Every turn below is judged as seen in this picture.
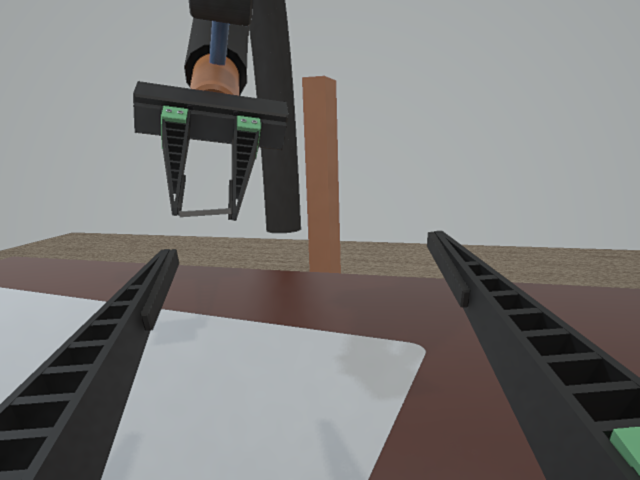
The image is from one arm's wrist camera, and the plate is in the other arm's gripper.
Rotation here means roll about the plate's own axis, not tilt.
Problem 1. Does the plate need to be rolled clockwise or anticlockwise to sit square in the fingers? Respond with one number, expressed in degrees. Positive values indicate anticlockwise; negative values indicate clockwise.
-9

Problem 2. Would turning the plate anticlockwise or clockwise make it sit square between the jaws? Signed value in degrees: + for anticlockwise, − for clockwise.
-9
